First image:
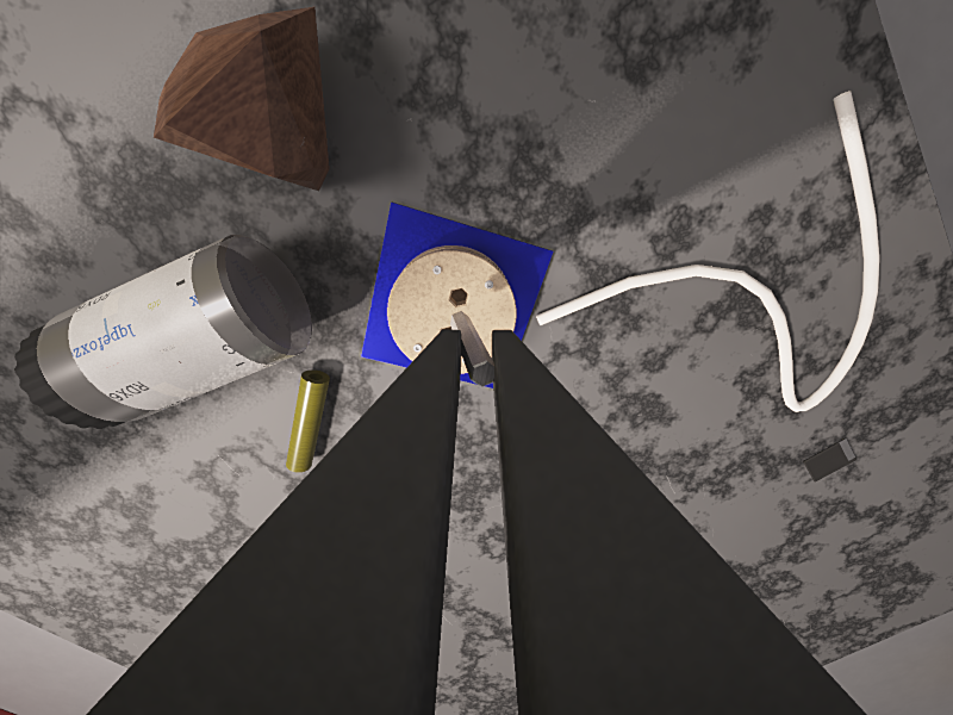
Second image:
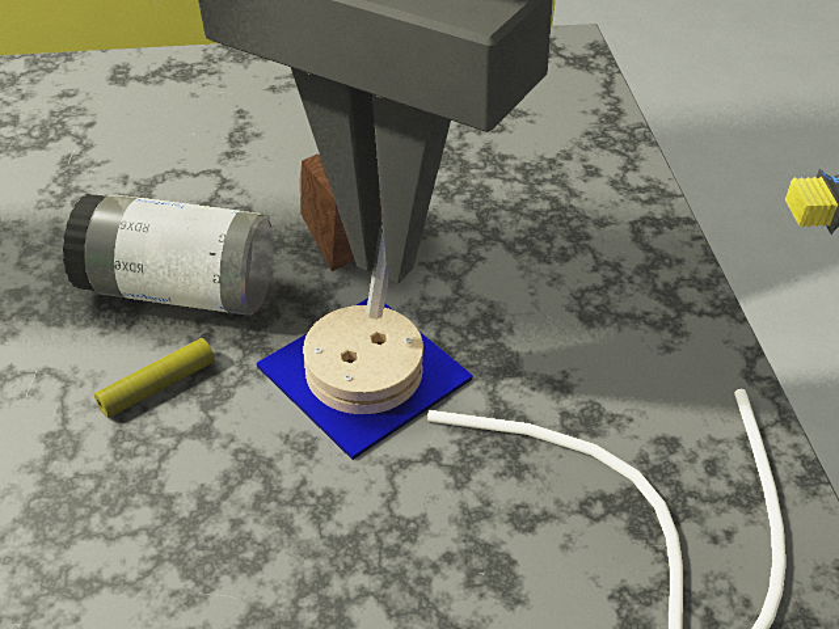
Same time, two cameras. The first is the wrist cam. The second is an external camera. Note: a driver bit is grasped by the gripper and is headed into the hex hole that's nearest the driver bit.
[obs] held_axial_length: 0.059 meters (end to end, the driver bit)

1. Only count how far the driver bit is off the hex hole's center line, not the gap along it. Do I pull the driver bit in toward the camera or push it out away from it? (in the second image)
Push it out away from the camera, 3.5 mm.
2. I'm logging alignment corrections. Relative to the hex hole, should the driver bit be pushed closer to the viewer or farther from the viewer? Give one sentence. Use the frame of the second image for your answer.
It should be pushed farther from the viewer.
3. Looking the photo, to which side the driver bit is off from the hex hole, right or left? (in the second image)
Left
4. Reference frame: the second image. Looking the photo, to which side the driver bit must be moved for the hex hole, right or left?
Right
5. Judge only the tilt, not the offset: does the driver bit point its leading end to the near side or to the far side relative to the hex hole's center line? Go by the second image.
Far side
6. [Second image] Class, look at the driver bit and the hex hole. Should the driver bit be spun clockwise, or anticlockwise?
clockwise
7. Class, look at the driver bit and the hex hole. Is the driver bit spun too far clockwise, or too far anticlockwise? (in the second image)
anticlockwise
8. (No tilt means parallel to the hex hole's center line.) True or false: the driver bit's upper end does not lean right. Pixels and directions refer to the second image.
false
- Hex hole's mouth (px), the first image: (459, 297)
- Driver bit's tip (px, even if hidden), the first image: (459, 320)
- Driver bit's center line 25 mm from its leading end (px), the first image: (467, 338)
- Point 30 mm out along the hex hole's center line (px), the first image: (459, 316)
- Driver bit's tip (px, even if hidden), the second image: (374, 314)
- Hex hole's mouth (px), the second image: (379, 337)
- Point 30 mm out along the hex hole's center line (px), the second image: (378, 296)
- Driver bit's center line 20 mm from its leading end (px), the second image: (378, 286)
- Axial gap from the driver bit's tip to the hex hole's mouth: 21.2 mm
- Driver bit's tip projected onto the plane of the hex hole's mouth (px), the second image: (374, 342)
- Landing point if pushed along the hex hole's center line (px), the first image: (459, 306)
